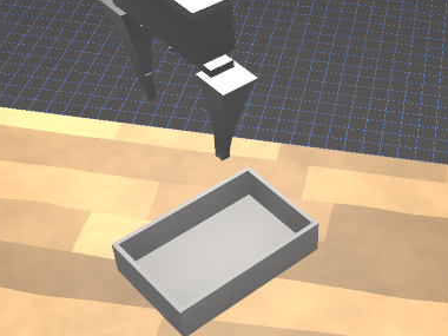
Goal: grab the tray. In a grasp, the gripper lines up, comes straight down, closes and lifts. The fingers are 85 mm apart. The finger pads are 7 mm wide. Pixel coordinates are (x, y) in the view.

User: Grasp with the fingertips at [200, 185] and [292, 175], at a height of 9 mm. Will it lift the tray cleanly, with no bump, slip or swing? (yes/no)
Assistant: no
